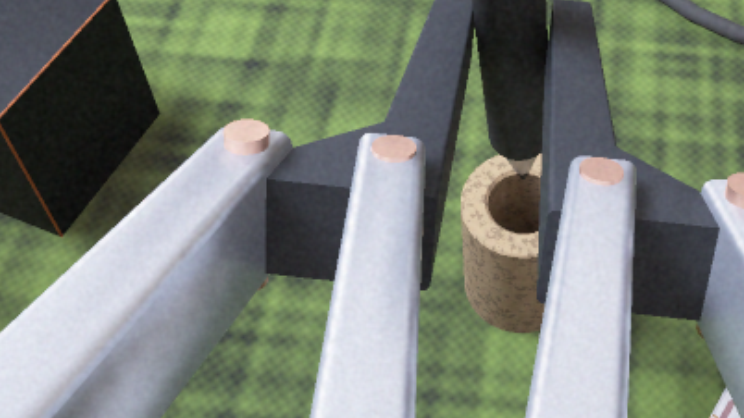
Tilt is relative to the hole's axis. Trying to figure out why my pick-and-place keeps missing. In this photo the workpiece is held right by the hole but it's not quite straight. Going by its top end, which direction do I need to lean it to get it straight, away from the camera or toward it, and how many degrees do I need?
Away from the camera, 6.8°
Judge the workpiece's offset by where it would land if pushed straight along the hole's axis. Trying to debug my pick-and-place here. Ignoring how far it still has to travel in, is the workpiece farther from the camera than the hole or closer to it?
Closer
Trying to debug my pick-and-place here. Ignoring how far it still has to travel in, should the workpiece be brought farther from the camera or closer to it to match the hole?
Farther
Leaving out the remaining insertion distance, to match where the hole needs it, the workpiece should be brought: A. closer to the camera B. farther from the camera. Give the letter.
B
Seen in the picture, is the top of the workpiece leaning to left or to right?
left
